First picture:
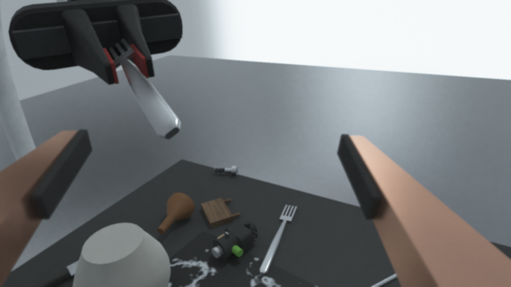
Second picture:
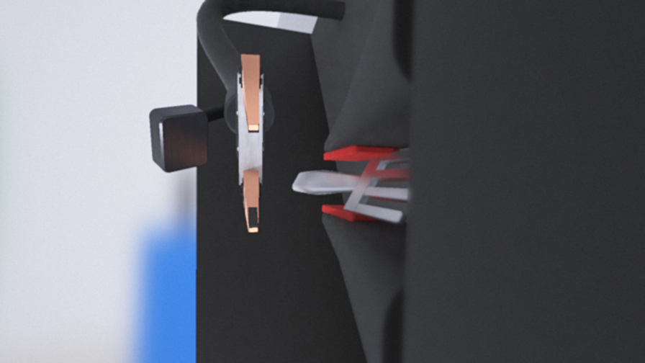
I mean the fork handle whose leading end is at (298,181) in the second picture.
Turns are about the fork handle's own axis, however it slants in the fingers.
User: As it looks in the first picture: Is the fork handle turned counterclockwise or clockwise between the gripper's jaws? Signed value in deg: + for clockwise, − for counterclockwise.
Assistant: -28
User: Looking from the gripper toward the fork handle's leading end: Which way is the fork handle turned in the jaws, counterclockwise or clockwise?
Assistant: Clockwise
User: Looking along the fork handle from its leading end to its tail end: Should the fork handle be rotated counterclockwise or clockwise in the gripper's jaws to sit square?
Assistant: Clockwise
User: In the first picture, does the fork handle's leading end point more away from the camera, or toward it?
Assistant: Toward
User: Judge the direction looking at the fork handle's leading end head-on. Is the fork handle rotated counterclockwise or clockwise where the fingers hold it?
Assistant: Counterclockwise
